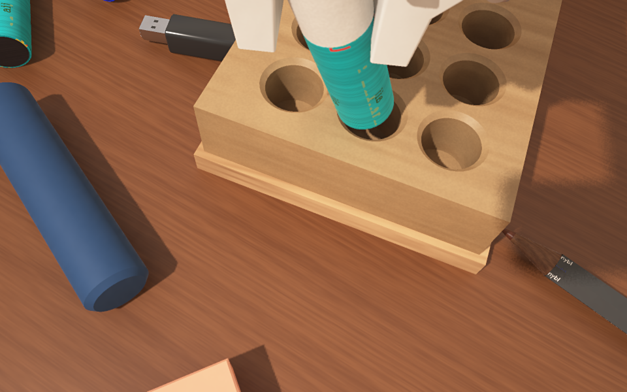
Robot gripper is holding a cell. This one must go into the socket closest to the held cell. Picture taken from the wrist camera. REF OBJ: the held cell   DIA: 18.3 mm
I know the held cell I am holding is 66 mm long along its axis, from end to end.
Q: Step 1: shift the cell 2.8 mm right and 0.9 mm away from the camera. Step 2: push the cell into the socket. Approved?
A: No. Swing the cell's top 15 degrees right and 13 degrees away from the camera, pivoting on its leading end. Then make that move, and slide it straight in.
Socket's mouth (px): (372, 111)
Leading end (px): (365, 103)
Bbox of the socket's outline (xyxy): [342, 87, 402, 136]
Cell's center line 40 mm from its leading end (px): (339, 26)
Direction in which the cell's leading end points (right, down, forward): [0.25, 0.31, 0.92]
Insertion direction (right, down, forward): [-0.06, 0.46, 0.89]
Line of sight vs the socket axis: 38 degrees
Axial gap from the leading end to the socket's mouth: 4.1 mm
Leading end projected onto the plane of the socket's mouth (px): (363, 111)
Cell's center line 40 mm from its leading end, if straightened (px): (388, 4)
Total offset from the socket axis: 3.0 mm
